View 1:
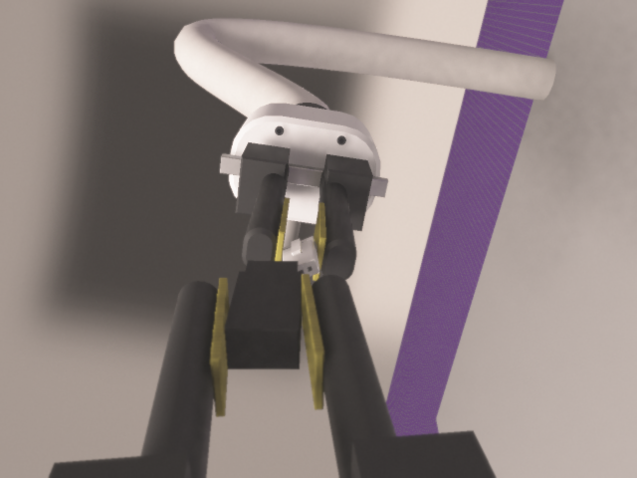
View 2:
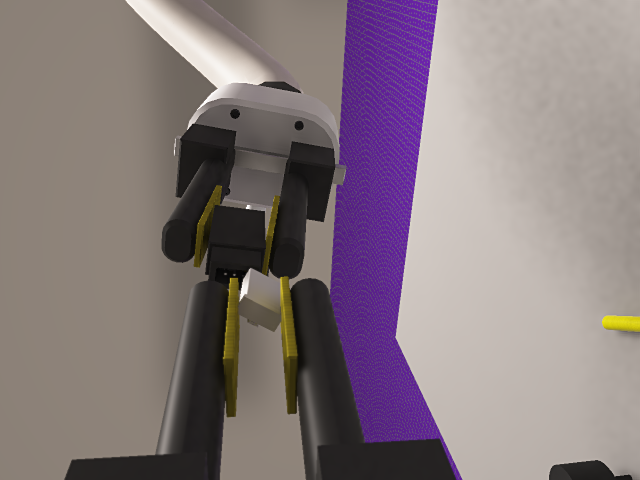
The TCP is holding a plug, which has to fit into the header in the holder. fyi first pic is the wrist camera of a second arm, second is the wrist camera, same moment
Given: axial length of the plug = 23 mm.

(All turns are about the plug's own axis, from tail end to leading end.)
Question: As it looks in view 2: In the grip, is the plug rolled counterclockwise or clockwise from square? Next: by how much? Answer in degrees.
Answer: Clockwise, 30°
